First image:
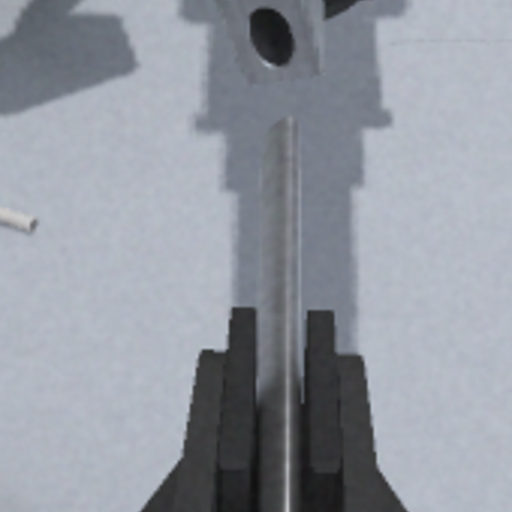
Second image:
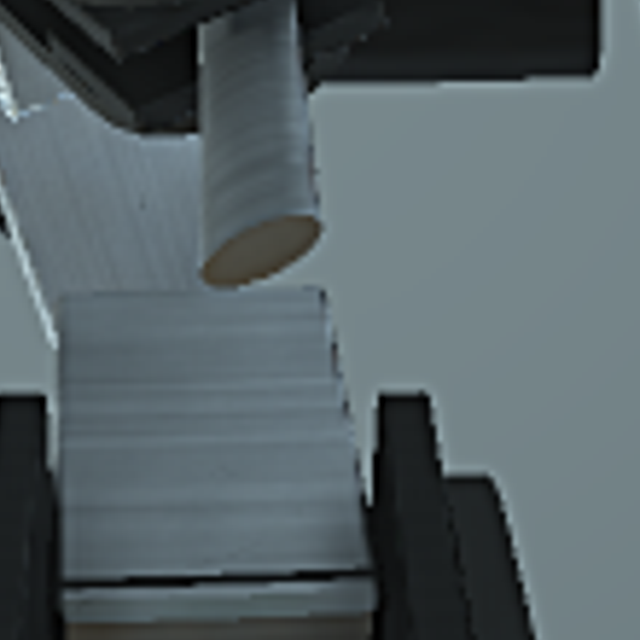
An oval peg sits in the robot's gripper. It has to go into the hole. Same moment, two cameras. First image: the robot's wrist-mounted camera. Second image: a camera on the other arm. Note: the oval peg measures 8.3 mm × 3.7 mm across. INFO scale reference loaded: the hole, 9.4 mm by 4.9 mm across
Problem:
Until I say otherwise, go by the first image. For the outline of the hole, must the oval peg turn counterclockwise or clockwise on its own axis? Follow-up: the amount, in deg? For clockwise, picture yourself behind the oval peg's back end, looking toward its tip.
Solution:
counterclockwise, 31°

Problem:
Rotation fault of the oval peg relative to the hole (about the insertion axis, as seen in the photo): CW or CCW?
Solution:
CW

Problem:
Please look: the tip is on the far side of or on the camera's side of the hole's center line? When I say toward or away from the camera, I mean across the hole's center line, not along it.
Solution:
far side

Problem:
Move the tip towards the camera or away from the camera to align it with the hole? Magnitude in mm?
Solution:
towards, 4.6 mm

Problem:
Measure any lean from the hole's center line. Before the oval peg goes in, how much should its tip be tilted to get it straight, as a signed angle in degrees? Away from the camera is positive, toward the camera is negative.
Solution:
+3°

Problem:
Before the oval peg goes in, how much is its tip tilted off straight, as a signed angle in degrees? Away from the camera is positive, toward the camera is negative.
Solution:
-3°

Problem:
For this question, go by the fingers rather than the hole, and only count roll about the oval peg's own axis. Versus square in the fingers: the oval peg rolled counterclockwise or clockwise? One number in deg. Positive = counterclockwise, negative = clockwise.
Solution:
-16

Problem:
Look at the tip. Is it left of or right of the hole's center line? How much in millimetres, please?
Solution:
right, 1.4 mm

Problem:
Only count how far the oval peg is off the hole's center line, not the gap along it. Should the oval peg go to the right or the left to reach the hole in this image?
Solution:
The left

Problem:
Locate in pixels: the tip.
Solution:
[280, 139]

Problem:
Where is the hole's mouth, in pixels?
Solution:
[271, 39]

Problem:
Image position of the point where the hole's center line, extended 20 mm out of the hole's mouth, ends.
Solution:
[266, 169]

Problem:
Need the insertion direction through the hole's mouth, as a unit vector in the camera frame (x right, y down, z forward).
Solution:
[0.02, -0.69, 0.73]

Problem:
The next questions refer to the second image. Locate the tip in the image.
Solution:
[261, 251]

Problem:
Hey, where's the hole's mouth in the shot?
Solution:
[191, 361]

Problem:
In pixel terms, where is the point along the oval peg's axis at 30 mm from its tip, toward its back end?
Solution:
[248, 38]

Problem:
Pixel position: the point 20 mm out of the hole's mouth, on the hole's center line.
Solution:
[176, 183]

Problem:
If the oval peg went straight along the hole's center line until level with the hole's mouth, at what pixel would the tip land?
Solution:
[277, 361]

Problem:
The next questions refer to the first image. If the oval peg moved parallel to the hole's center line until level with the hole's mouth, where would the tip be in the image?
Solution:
[282, 67]

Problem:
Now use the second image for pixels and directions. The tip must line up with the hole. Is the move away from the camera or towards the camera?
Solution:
towards
